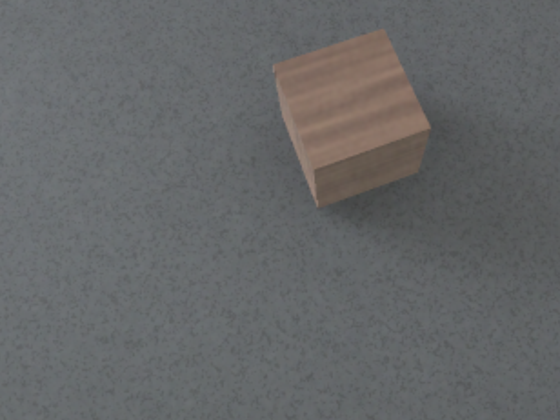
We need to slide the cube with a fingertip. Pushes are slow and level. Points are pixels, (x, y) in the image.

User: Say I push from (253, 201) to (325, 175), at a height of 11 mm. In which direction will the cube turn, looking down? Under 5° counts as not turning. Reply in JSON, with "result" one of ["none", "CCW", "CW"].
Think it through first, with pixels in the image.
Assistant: In the image, it goes mostly right.
The center of mass is at (349, 121). Projected to the push's height, it's at (349, 131).
The push's line passes below the center of mass.
Pushing right, below the center of mass, turns it counterclockwise.
Answer: {"result": "CCW"}
